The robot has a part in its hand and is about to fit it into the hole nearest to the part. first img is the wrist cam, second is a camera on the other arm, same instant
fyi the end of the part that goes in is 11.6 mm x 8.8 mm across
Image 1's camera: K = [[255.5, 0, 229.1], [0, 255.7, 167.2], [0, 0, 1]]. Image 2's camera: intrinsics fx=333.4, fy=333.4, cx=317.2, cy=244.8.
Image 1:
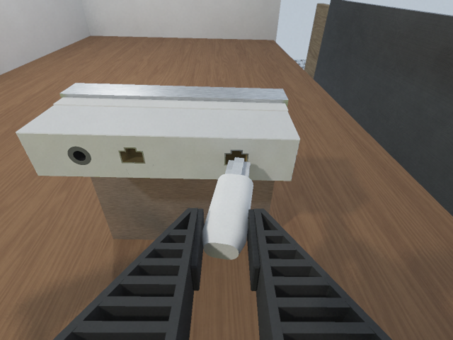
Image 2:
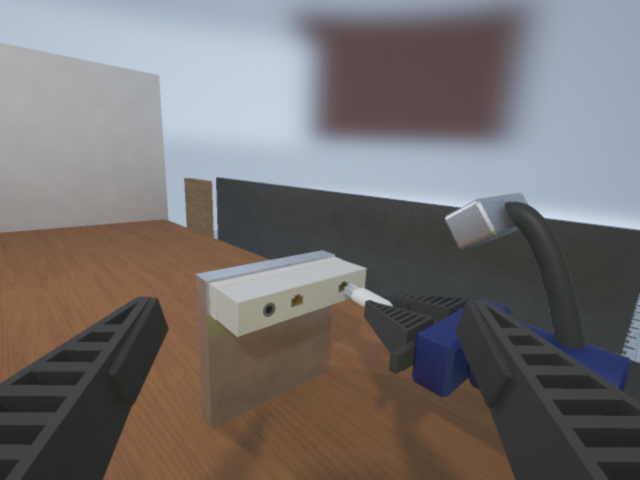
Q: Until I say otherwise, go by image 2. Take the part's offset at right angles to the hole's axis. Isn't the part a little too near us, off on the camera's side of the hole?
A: No
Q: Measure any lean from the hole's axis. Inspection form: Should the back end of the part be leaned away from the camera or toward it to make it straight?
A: The back end should be leaned 8° away from the camera.
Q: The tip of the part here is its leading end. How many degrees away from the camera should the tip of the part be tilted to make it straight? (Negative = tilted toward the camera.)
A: -8°
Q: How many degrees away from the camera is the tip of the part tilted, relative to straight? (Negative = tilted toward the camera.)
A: 8°
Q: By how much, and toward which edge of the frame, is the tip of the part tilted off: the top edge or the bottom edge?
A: 5° toward the top edge
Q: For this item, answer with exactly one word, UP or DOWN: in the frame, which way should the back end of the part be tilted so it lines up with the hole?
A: UP
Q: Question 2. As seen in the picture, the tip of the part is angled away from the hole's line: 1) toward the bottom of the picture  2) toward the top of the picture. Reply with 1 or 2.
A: 2
